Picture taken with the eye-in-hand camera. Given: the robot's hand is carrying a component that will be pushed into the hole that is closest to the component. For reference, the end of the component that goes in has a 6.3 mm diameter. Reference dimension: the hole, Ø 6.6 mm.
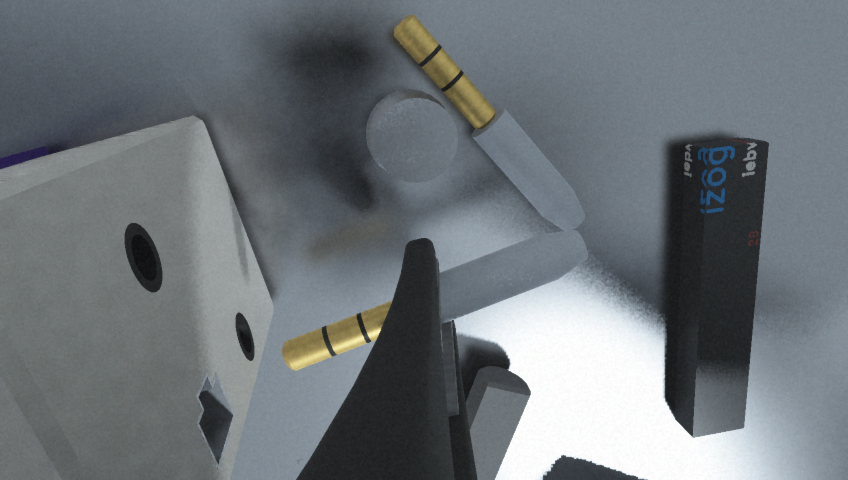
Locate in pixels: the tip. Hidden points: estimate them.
(286, 357)
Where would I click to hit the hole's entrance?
(245, 336)
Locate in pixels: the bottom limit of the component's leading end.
(290, 367)
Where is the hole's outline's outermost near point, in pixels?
(240, 337)
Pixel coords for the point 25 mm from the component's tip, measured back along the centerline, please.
(400, 313)
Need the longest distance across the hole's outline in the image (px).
34 px
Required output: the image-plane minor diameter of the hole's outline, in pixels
10 px
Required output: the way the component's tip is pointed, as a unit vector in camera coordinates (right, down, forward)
[-0.93, 0.36, -0.02]
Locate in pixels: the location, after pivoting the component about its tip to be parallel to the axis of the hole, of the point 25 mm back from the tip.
(403, 322)
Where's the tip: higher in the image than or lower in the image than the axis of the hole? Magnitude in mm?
Lower, 6.3 mm
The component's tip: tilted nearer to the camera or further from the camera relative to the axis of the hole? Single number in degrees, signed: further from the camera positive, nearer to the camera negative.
2
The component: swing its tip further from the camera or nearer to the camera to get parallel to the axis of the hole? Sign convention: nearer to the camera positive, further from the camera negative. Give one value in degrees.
2
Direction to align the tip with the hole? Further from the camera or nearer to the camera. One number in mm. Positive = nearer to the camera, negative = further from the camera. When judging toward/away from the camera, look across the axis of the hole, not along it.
4.7
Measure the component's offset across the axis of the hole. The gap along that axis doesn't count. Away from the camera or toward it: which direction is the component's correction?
Toward the camera.
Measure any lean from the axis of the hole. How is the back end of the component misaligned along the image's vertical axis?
Tilted up
